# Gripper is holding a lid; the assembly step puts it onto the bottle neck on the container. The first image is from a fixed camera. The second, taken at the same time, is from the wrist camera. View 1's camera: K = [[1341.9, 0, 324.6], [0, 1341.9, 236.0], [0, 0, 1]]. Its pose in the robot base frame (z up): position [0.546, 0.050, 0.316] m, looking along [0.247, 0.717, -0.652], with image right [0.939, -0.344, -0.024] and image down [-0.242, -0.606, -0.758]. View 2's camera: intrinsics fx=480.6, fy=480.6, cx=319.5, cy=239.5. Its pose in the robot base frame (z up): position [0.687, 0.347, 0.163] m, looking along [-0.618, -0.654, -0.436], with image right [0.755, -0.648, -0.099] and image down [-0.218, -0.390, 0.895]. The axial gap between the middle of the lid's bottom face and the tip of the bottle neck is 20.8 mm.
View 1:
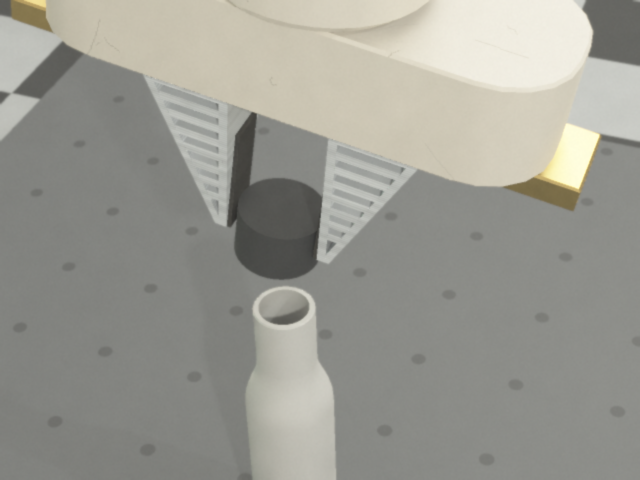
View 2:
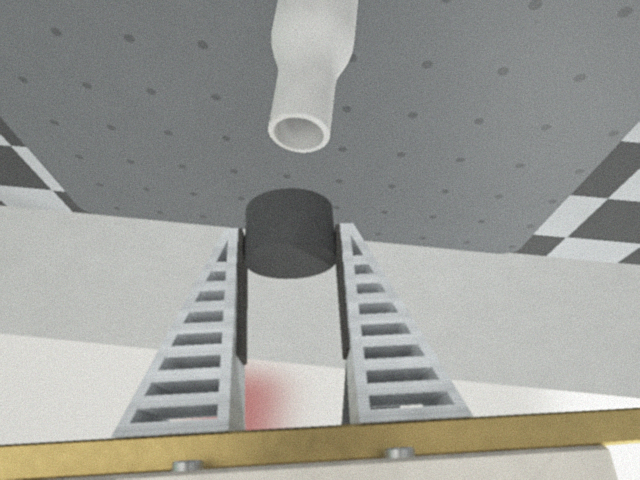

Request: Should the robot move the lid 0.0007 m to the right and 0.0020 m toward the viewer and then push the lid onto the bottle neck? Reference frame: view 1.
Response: Not yet. That move goes the wrong way. Tilt the lid's tail end 8° to the left and 4° away from the viewer, pivoting on its leading end. Move the lid 0.0007 m to the right and 0.0020 m away from the viewer. Then guide it straight on.
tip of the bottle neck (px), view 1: (283, 307)
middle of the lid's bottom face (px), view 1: (277, 249)
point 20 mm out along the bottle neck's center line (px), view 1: (280, 246)
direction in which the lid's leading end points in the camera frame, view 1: [-0.12, 0.71, 0.69]
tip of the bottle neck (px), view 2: (298, 134)
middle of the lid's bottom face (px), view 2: (289, 210)
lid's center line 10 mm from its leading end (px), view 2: (290, 248)
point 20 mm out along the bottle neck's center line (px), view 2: (288, 202)
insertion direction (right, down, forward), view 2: [0.10, -0.89, 0.44]
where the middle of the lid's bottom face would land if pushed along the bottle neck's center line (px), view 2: (299, 139)
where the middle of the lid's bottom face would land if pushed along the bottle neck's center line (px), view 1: (281, 312)
